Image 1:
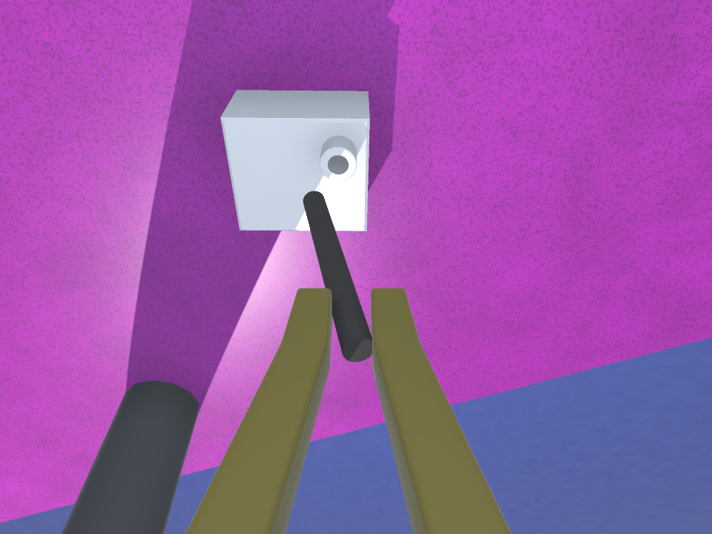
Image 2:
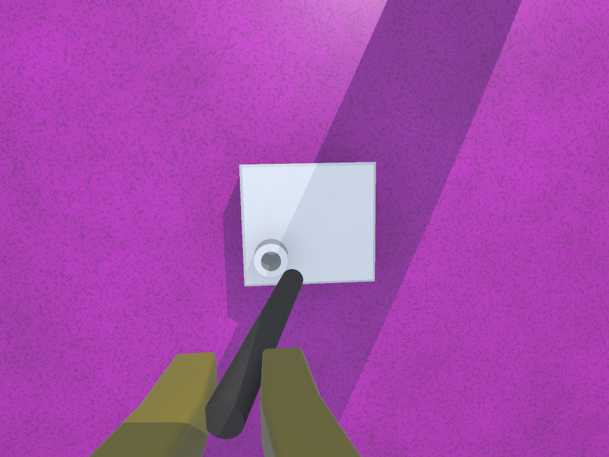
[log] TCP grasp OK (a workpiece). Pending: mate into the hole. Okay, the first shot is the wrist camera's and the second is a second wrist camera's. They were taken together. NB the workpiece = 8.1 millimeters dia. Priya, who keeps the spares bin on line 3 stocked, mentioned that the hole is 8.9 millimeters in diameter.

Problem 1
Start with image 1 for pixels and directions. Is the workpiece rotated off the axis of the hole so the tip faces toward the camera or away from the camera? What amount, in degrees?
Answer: Away, 4 deg
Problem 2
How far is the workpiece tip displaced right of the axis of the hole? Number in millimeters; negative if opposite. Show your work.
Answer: Tip at (313, 200), hole at (338, 165)
Gap along the axis ≈ 29.6 mm
Pushed straight in, it lands at (318, 164)
Its miss has a component of 19.4 px left
Scale that way ≈ 2.39 px/mm
Offset = 19.4 / 2.39 = 8.1 mm
So: -8.1
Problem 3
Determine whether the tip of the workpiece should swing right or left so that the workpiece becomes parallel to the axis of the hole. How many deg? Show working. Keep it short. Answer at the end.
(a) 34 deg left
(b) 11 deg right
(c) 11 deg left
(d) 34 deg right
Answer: Tip at (313, 200)
50 mm back along its center line: (337, 279)
If it were straight, that would be at (301, 288)
The difference has a component of 34.4 px right
At about 3.46 px/mm, that's 34.4 / 3.46 = 9.9 mm
Its tail end leans asin(9.9 / 50) = 11° that way, so its tip points left
So: b
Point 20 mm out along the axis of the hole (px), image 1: (336, 188)
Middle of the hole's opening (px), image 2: (270, 261)
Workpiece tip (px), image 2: (292, 279)
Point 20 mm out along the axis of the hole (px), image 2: (270, 273)
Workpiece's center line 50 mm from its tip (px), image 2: (260, 344)
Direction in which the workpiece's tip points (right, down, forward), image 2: [0.13, -0.21, 0.97]
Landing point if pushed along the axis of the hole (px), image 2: (289, 260)
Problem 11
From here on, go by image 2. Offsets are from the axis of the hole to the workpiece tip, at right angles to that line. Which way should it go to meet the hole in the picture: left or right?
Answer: Left
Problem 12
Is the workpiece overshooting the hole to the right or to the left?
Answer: right
